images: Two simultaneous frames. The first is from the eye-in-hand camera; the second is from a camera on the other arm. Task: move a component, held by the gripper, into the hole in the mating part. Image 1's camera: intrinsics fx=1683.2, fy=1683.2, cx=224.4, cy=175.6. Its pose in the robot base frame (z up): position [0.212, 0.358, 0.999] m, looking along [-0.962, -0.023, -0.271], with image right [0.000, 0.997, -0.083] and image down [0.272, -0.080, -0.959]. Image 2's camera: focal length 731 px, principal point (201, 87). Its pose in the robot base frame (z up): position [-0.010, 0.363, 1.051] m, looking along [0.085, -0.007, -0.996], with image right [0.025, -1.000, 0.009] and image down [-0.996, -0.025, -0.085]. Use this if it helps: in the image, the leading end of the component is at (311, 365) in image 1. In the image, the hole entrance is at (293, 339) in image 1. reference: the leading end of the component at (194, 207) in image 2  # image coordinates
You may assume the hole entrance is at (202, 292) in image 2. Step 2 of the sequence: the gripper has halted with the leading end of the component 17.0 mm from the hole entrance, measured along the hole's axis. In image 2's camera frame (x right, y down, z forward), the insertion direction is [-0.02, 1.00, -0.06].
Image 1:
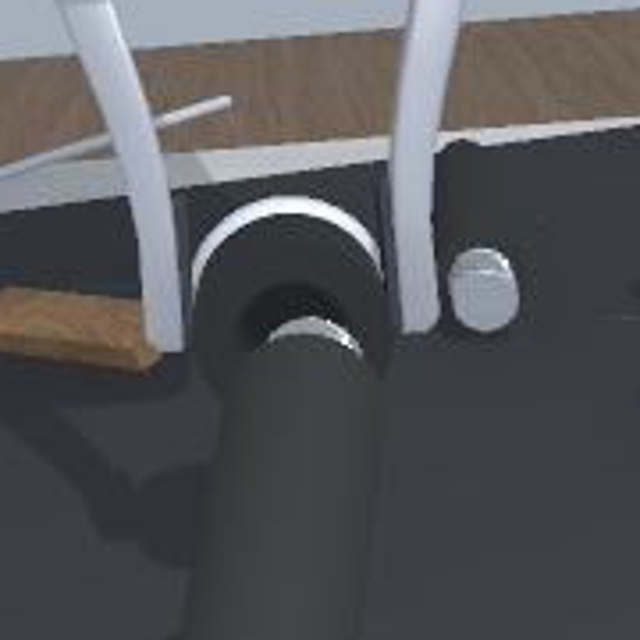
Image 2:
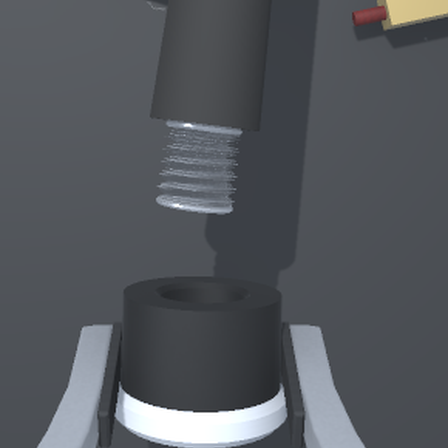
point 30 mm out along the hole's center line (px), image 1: (301, 412)
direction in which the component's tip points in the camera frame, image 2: [-0.13, 0.99, -0.06]
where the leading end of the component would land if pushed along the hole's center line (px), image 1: (306, 327)

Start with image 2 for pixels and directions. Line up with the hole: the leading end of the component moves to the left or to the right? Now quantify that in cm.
0.22 cm right

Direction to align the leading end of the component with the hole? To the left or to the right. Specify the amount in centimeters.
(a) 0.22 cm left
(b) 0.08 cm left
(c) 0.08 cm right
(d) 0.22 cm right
d
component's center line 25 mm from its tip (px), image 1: (301, 432)
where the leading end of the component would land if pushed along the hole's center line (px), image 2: (191, 293)

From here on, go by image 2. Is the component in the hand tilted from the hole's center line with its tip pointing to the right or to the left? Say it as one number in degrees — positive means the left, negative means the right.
6

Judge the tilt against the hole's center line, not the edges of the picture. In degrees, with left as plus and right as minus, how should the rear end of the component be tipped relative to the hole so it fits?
+6°
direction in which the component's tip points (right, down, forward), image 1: [0.10, -0.25, 0.96]

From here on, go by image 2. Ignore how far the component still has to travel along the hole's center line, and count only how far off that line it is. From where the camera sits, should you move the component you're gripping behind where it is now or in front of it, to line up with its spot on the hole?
Behind
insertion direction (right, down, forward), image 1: [0.00, -0.25, 0.97]
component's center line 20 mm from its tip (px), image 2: (206, 108)
